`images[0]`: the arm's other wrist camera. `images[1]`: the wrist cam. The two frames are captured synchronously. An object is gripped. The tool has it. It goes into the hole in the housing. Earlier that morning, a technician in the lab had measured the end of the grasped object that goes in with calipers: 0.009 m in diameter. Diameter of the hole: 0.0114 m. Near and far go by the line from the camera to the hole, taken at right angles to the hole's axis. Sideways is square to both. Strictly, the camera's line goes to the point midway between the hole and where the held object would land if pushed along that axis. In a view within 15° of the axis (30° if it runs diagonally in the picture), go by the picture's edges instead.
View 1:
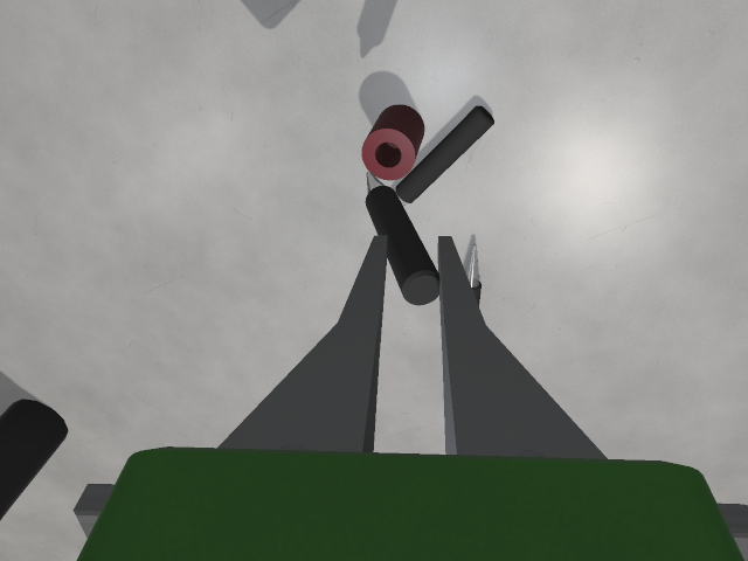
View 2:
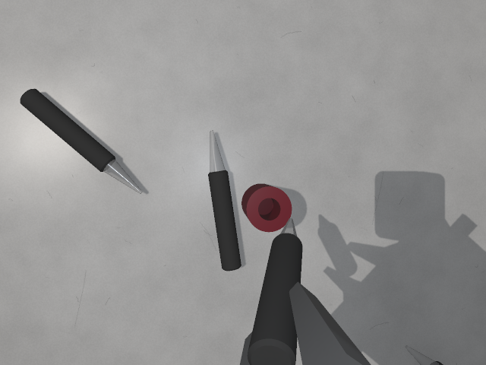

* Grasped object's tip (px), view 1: [368, 173]
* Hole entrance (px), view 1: [388, 155]
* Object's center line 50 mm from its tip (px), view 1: [398, 237]
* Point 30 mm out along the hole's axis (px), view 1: [374, 184]
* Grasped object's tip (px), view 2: [290, 219]
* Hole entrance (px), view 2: [269, 209]
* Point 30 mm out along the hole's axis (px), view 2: [279, 217]
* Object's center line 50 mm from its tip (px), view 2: [281, 287]
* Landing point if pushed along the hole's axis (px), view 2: [278, 211]
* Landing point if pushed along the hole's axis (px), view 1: [383, 144]
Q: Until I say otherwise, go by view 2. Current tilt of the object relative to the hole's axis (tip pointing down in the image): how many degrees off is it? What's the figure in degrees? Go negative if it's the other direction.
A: -16
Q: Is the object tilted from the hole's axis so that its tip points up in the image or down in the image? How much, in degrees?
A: Up, 16 deg
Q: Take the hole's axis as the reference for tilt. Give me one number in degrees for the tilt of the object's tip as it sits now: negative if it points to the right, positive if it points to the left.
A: -14°
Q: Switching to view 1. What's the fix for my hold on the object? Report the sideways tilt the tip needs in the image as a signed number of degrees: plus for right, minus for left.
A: 20°
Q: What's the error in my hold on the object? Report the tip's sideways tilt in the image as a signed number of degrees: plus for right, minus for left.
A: -20°
